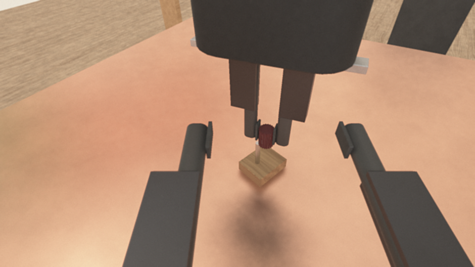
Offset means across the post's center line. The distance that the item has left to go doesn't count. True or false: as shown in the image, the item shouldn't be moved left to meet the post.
False
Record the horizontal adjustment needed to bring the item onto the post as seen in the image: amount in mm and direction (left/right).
7.7 mm left
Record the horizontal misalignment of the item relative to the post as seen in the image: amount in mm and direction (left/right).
7.7 mm right
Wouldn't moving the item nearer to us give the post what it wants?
No
